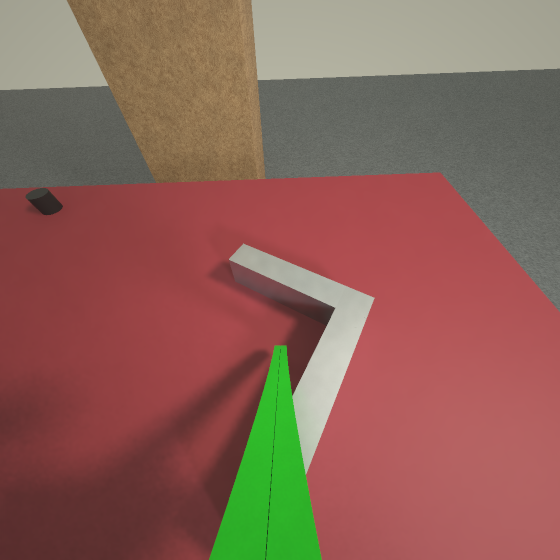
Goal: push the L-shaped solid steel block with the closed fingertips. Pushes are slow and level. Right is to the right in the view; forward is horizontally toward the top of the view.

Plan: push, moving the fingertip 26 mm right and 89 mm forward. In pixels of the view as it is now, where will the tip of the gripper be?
[308, 256]

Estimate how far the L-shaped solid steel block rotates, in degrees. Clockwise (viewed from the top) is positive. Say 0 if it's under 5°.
6

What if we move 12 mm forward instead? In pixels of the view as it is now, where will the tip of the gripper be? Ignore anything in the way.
[280, 332]

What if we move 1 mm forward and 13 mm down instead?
[281, 352]
